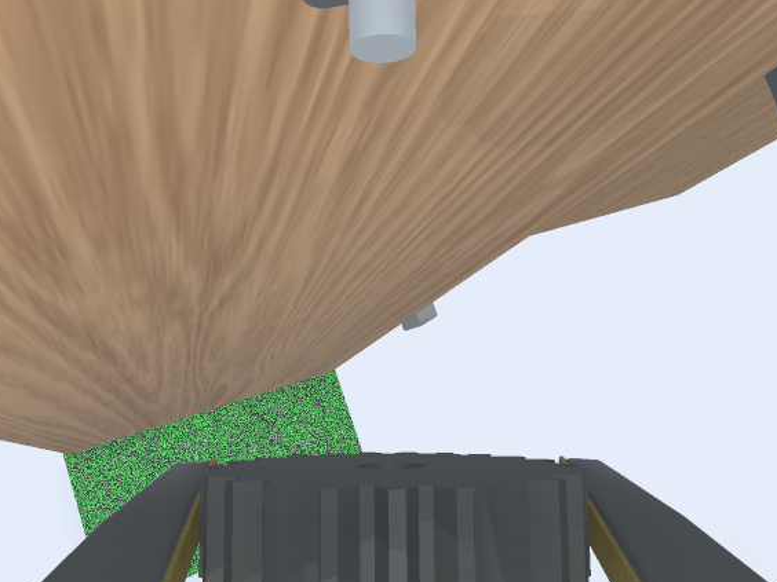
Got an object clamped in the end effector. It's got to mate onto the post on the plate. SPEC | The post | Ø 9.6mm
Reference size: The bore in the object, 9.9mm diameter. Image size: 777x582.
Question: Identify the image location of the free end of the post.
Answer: (383, 49)
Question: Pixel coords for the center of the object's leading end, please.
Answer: (391, 465)
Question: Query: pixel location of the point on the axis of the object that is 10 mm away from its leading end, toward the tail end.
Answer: (392, 539)
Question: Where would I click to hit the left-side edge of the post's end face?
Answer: (350, 50)
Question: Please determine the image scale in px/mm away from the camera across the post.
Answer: 3.0
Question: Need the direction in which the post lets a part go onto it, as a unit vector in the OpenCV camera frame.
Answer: [-0.02, -1.00, 0.03]
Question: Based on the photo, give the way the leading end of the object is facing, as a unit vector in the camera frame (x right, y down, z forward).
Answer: [-0.01, -0.99, 0.11]
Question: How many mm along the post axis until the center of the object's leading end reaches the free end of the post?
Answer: 60 mm
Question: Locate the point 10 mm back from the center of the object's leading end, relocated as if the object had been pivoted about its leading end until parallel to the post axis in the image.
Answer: (393, 537)
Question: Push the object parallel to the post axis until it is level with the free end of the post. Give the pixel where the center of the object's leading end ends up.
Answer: (380, 43)
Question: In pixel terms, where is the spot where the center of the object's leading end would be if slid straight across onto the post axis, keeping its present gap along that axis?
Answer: (393, 463)
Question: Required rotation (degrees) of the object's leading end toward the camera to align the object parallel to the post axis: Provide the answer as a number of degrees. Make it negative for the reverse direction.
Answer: +4
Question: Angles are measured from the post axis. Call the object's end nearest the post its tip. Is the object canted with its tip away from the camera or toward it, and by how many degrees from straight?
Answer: Tip away from the camera, 4°
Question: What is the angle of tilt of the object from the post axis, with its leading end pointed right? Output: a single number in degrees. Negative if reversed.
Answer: +1
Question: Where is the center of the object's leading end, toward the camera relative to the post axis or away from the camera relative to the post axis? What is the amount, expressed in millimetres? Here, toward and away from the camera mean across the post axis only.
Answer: Toward, 2 mm
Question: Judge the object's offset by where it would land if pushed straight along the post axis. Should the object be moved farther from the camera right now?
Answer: Yes
